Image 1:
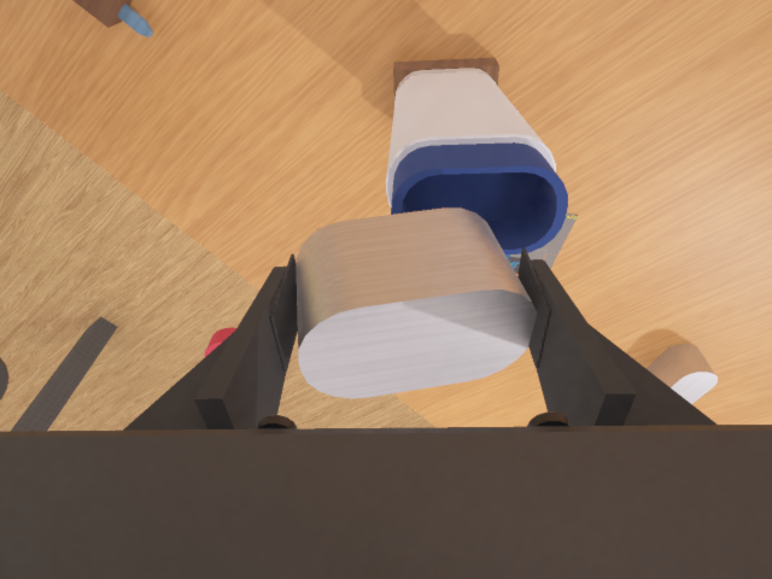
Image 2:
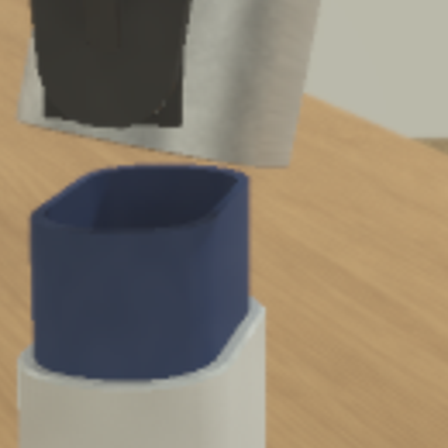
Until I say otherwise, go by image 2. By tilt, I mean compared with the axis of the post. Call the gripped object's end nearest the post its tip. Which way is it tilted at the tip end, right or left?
left
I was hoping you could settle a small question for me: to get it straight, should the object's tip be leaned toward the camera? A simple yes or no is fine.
No
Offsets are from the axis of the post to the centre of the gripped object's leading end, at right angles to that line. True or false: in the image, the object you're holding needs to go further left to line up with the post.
True
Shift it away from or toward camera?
Away
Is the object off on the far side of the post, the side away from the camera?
No
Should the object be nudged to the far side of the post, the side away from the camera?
Yes
